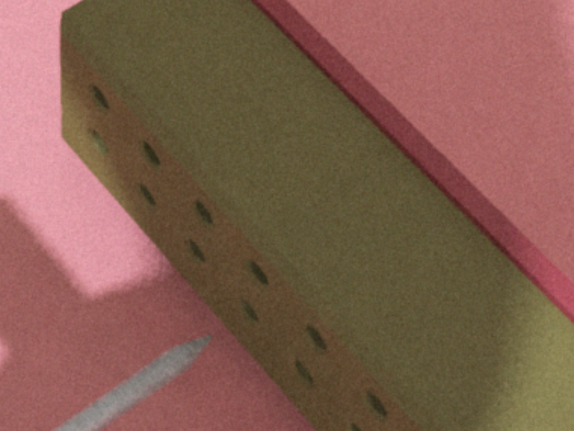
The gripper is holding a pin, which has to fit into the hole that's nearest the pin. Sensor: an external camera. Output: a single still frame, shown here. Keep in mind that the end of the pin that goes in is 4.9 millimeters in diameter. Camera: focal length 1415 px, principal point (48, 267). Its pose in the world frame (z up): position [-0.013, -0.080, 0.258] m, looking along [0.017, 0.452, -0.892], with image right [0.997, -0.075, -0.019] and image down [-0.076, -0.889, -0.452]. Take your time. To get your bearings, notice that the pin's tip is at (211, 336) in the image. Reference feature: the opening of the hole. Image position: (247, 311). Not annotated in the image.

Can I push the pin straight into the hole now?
Yes. It's lined up and straight, so slide it straight in.
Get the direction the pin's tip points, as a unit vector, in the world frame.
[0.85, 0.53, 0.00]
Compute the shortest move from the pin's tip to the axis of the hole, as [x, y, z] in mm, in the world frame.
[0.0, 0.0, -0.2]
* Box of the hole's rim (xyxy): [237, 299, 256, 323]
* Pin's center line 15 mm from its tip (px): (146, 381)
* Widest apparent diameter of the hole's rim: 29 px
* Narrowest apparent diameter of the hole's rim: 10 px
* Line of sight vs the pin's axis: 71°
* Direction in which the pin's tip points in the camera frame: [0.81, -0.53, 0.25]
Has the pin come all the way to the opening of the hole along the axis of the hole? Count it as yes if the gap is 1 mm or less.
No
